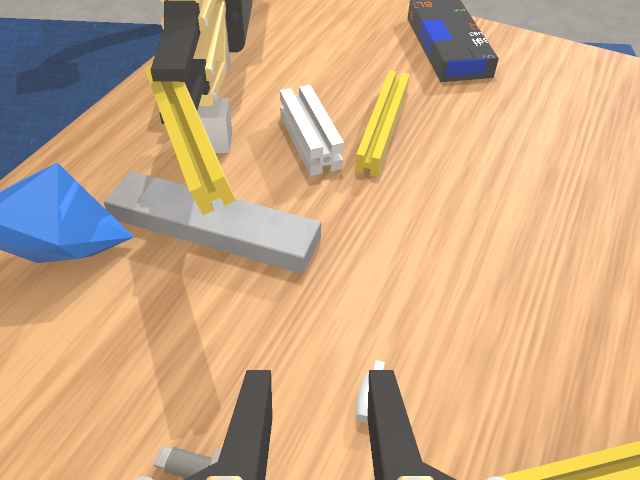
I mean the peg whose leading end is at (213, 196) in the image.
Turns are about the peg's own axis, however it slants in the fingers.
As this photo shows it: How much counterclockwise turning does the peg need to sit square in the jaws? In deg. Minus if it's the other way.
-14
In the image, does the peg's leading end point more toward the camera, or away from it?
Toward
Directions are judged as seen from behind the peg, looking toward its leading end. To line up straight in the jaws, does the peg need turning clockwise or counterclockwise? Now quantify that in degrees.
14 degrees counterclockwise
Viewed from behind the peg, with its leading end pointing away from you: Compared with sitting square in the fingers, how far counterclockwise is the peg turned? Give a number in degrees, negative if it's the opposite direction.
-14
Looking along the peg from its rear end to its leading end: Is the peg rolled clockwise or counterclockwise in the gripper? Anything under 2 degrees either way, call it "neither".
Clockwise
